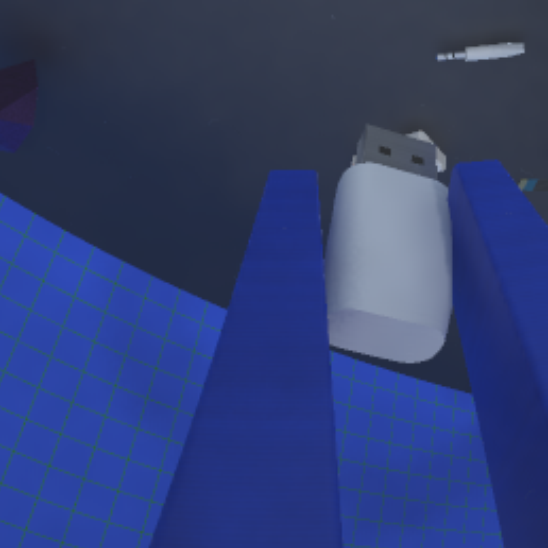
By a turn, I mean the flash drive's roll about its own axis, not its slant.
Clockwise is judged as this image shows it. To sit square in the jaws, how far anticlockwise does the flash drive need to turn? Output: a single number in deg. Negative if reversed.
+17
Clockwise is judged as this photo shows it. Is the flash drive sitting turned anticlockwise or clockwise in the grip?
clockwise
